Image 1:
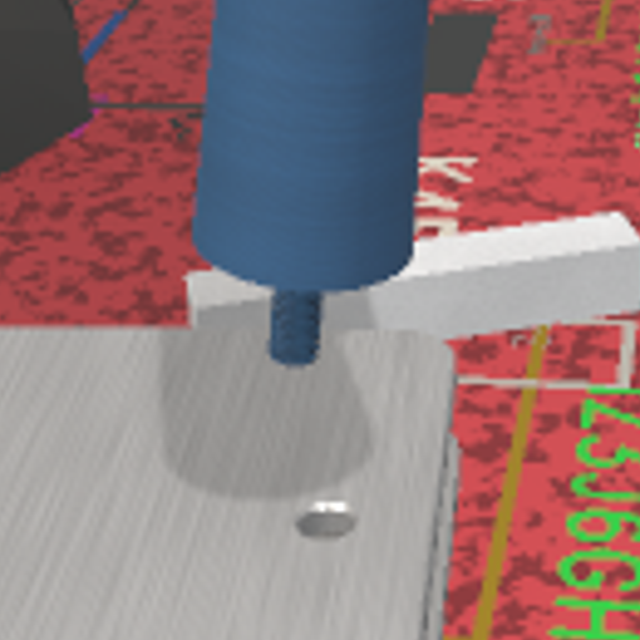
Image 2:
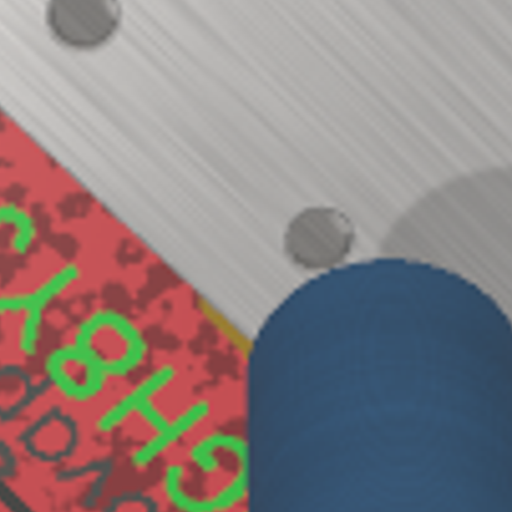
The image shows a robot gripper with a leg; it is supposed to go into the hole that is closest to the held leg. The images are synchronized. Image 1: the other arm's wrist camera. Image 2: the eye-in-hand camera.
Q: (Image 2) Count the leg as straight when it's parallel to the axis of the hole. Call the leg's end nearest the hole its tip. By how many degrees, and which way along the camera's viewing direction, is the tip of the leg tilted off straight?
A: 5.2° toward the camera
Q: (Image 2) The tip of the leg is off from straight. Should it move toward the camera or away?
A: away
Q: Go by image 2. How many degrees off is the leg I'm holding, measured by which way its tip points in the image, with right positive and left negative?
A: 6.4°
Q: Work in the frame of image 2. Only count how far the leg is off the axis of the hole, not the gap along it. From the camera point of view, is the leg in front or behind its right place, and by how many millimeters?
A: Behind, 1.3 mm
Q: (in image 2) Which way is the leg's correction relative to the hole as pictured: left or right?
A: Left
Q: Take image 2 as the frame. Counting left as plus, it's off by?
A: -4.0 mm
